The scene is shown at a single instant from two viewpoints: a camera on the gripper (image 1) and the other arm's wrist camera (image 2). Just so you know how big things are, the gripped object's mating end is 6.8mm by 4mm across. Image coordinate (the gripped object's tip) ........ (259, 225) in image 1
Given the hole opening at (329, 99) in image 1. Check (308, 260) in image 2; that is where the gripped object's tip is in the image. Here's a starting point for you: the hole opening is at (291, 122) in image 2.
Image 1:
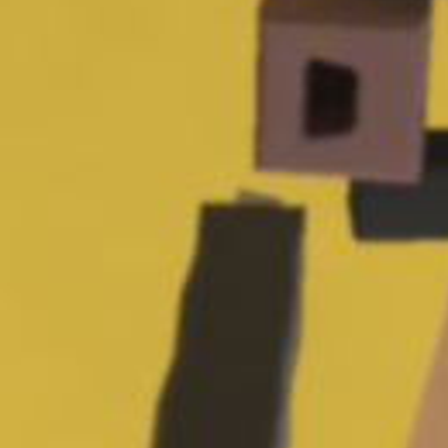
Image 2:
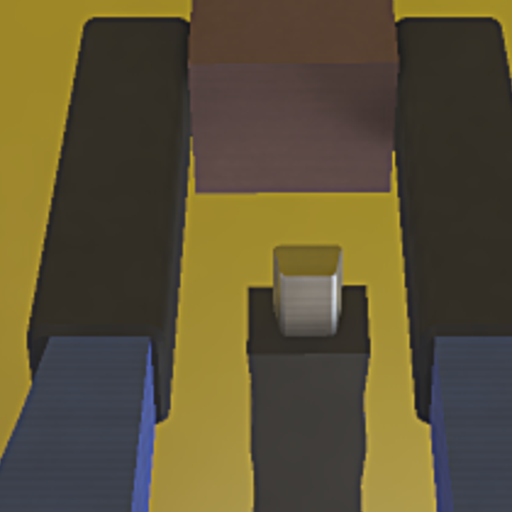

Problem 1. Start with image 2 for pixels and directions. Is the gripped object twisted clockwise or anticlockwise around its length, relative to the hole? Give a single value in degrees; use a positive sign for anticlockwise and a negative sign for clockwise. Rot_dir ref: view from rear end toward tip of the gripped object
0

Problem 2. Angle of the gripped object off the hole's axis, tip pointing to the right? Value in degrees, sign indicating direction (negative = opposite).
0

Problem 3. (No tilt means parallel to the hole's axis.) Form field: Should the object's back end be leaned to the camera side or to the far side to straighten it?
The back end should be leaned 3° to the far side.

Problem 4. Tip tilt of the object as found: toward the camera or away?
As found, the tip is tilted 3° away from the camera.

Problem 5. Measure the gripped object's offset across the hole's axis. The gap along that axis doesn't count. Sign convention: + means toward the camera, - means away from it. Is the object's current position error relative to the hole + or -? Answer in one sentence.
The error is -.

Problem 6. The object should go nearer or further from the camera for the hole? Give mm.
Nearer, 3.6 mm.
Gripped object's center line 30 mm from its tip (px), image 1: (229, 407)
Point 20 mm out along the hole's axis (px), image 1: (308, 190)
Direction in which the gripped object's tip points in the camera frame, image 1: [0.13, -0.48, 0.87]
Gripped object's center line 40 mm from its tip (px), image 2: (307, 497)
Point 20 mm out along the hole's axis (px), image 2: (290, 267)
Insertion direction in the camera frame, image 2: [0.00, -0.78, -0.63]
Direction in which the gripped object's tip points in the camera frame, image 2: [0.00, -0.80, -0.59]
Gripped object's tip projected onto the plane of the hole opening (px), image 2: (310, 91)
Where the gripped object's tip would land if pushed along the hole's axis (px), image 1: (289, 115)
